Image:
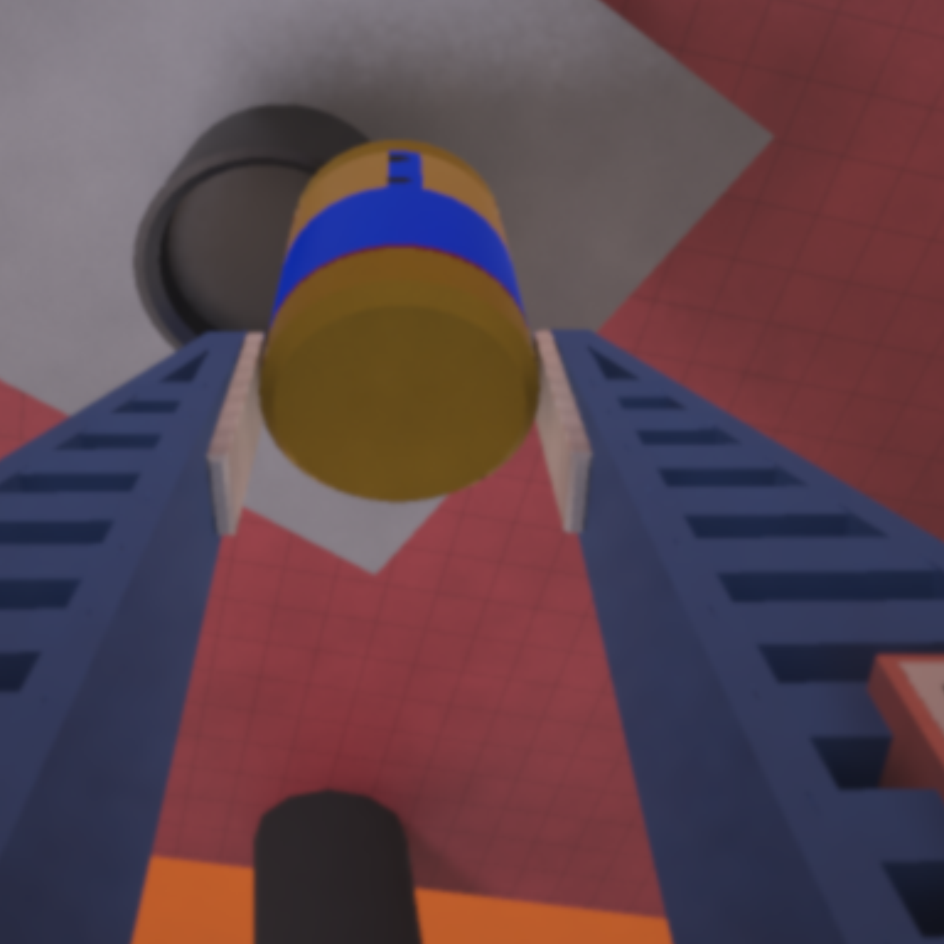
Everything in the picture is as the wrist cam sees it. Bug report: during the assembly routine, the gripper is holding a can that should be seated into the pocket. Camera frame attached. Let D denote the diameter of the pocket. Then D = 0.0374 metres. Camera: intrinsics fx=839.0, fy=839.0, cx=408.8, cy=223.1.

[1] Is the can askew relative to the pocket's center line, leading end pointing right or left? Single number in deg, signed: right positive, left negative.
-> -1
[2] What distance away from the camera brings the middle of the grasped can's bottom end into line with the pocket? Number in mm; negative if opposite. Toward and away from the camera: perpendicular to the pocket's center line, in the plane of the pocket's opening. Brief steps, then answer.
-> Leading end at [397, 230], pocket at [268, 275]
Gap along the axis ≈ 1.4 mm
Pushed straight in, it lands at [397, 226]
Its miss has a component of 68.3 px closer to the camera
Scale that way ≈ 5.48 px/mm
Offset = 68.3 / 5.48 = 12.5 mm
Answer: 12.5
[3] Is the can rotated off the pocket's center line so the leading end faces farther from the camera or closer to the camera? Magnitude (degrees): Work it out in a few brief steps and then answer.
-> Leading end at [397, 230]
30 mm back along its center line: [398, 339]
If it were straight, that would be at [397, 323]
The difference has a component of 16.5 px farther from the camera
At about 6.76 px/mm, that's 16.5 / 6.76 = 2.4 mm
Its rear end leans asin(2.4 / 30) = 5° that way, so its leading end points closer to the camera
Answer: closer, 5°
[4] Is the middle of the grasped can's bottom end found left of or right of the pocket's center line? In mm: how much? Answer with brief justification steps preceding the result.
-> Leading end at [397, 230], pocket at [268, 275]
Gap along the axis ≈ 1.4 mm
Pushed straight in, it lands at [397, 226]
Its miss has a component of 118.7 px right
Scale that way ≈ 6.08 px/mm
Offset = 118.7 / 6.08 = 19.5 mm
Answer: right, 19.5 mm
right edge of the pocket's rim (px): [379, 292]
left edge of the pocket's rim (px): [156, 257]
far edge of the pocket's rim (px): [256, 369]
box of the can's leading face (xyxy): [307, 147, 486, 305]
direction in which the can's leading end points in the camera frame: [-0.02, -0.47, 0.88]
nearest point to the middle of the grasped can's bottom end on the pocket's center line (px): [267, 279]
